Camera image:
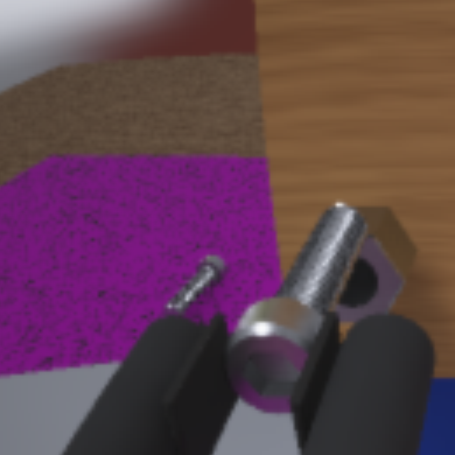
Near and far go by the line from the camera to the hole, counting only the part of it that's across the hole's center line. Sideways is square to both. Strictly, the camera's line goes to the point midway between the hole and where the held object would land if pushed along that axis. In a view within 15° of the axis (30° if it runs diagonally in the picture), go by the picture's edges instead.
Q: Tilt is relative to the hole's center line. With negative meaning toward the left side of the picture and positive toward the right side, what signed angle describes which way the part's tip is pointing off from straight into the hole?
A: -2°
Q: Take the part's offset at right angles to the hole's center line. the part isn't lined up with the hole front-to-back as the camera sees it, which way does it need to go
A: back, away from the camera
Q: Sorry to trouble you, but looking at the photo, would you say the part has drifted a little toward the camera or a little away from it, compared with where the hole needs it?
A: toward
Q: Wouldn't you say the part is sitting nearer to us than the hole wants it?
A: Yes
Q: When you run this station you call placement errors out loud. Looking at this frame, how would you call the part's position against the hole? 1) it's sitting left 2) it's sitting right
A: 1
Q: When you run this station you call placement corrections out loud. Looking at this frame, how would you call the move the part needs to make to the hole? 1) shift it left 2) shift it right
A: 2
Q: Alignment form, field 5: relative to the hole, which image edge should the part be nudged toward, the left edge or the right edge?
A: Right edge
